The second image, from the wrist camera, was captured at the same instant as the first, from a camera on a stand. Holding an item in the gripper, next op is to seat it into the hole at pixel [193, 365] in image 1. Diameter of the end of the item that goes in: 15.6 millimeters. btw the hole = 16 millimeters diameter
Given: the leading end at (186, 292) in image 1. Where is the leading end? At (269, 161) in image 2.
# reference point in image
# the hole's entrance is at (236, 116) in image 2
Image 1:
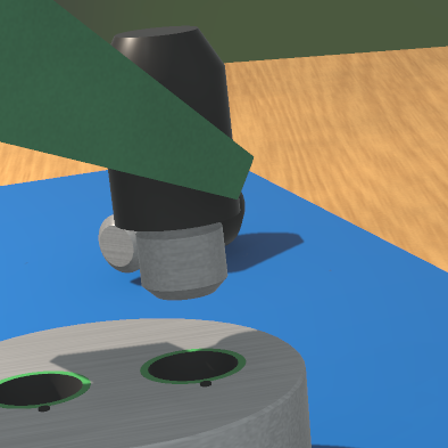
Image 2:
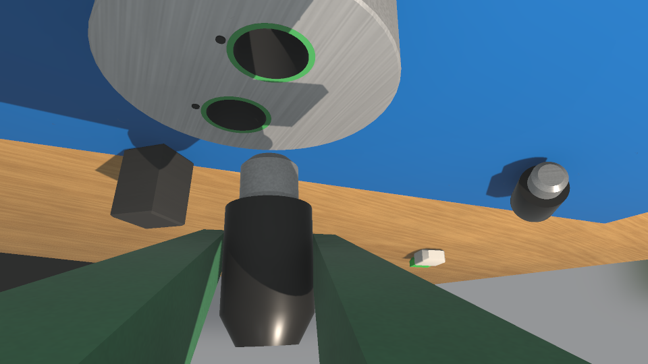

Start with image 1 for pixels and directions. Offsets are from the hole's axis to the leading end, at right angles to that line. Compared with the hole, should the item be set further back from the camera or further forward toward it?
Further forward
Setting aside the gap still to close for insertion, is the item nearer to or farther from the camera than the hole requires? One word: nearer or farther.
farther
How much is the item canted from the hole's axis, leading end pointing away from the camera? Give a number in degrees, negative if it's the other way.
-3
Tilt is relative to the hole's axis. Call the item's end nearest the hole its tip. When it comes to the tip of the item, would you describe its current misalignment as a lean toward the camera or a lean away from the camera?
Toward
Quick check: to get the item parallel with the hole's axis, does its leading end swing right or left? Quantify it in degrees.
Left, 1 degree
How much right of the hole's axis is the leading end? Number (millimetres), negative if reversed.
-0.1
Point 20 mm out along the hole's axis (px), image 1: (183, 257)
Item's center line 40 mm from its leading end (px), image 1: (161, 72)
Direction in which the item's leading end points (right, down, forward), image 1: [0.09, 0.97, 0.23]
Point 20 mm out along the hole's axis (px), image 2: (229, 184)
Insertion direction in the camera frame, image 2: [0.01, -0.93, 0.37]
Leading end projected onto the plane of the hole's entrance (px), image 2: (272, 128)
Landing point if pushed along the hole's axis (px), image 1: (190, 346)
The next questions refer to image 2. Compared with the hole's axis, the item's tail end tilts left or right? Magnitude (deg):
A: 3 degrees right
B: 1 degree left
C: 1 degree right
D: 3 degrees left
A
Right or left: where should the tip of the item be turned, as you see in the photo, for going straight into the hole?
right
